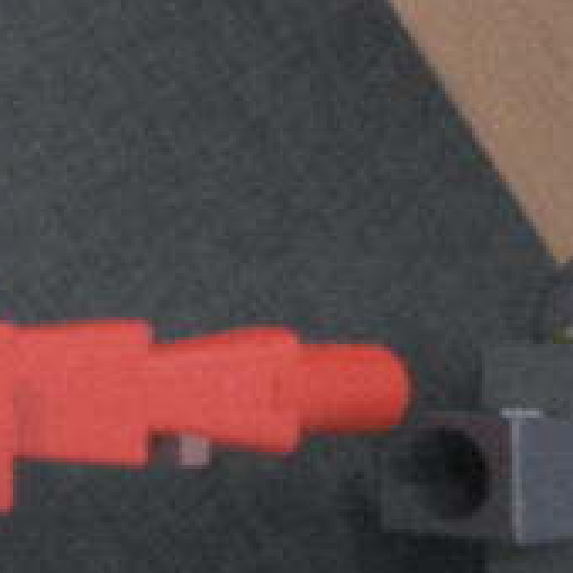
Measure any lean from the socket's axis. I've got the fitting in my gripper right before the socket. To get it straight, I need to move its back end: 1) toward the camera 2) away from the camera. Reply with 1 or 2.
1
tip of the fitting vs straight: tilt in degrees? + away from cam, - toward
-9°
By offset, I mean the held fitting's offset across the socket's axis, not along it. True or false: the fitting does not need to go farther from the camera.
True
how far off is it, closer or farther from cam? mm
farther, 6 mm
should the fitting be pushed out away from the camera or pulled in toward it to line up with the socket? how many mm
pulled in toward the camera, 6 mm
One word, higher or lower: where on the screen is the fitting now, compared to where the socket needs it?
higher
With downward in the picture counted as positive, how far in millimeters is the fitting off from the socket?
-10 mm
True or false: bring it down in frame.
True
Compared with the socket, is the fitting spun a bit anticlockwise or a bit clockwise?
clockwise
